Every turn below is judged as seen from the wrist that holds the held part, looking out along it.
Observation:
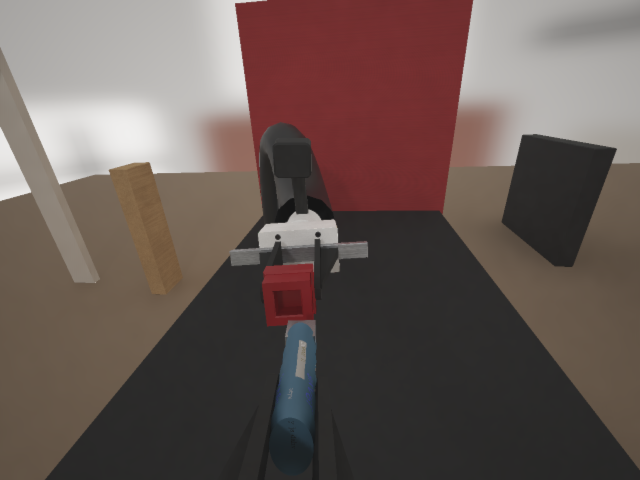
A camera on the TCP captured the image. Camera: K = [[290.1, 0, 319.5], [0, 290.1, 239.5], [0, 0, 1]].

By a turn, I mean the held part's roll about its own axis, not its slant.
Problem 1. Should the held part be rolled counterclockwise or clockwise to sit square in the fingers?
Clockwise
